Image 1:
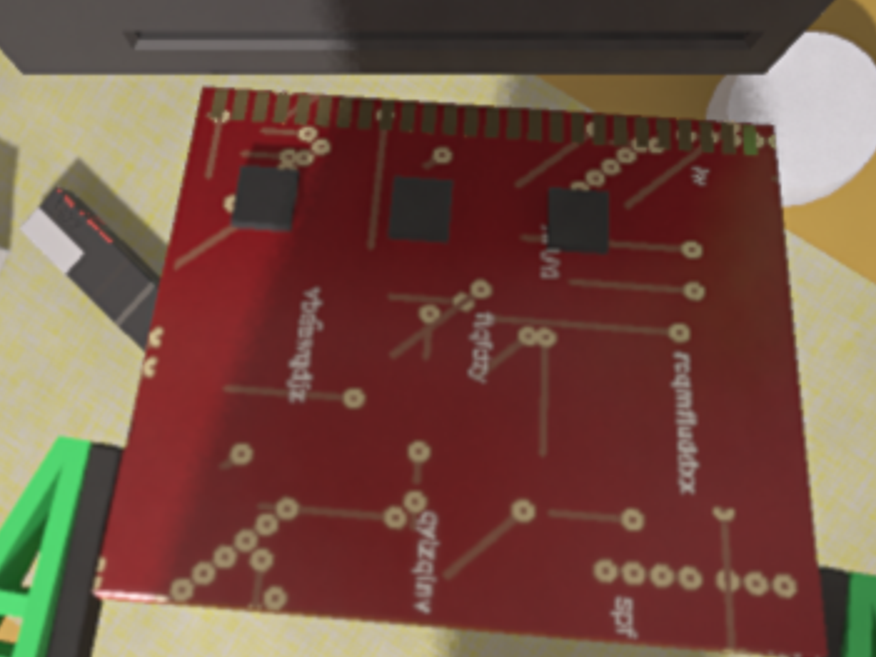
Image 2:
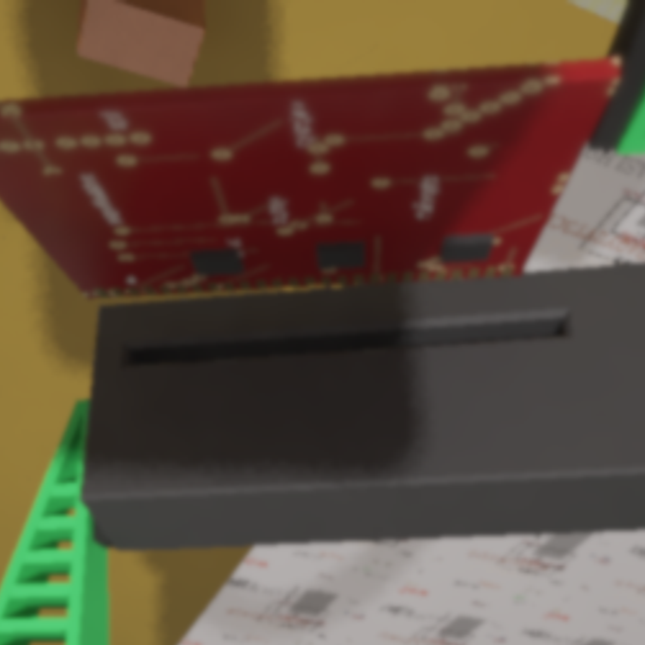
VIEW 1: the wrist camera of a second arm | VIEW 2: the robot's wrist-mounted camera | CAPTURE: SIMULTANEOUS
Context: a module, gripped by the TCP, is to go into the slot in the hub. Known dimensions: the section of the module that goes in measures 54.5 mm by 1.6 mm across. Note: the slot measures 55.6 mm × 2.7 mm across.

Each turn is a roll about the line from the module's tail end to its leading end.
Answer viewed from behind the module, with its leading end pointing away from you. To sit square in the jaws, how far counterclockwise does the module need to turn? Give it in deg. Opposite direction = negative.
-1
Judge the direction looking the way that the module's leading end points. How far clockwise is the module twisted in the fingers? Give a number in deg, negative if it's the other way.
-1
